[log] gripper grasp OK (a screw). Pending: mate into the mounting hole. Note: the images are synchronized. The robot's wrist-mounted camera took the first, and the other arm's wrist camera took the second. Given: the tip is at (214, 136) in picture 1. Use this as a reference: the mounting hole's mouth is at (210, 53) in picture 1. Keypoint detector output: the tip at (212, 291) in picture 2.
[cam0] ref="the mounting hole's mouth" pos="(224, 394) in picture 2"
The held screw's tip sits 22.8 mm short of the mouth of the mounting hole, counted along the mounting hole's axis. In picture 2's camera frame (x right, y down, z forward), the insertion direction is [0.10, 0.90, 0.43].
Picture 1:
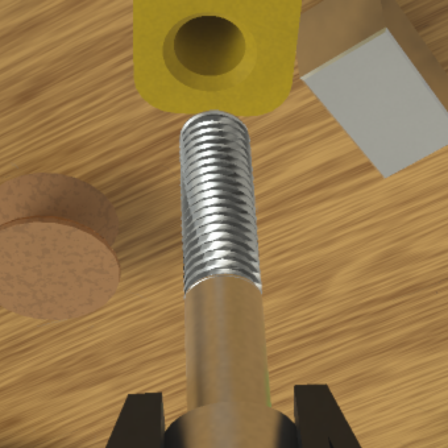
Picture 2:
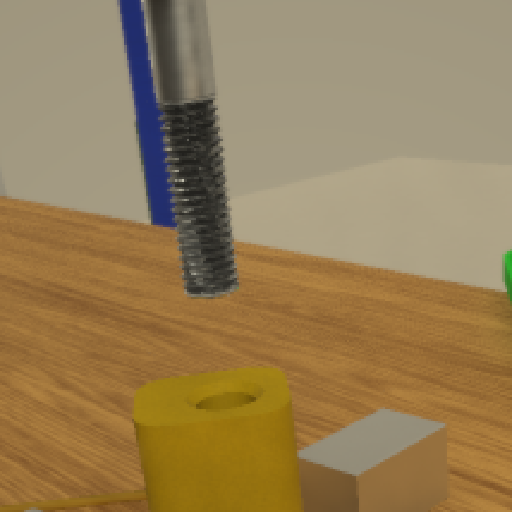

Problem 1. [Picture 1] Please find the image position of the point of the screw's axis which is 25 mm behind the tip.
(220, 240)
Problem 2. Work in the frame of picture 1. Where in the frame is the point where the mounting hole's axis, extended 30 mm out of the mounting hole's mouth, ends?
(216, 163)
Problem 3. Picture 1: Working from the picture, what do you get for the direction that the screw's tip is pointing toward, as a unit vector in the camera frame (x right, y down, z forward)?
[-0.12, -0.78, 0.61]
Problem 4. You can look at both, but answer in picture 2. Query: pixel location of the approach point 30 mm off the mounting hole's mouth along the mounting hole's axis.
(206, 257)
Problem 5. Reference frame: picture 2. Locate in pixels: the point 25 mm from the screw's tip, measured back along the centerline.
(195, 166)
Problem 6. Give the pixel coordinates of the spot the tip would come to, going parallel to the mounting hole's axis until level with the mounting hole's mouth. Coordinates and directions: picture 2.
(226, 394)
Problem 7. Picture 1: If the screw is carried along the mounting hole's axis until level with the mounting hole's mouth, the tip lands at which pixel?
(210, 54)
